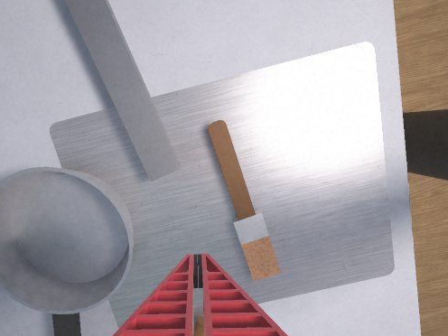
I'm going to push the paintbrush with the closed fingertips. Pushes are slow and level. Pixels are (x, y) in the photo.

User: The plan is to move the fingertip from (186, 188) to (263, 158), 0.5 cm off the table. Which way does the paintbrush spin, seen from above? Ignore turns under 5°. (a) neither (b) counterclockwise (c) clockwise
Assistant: c
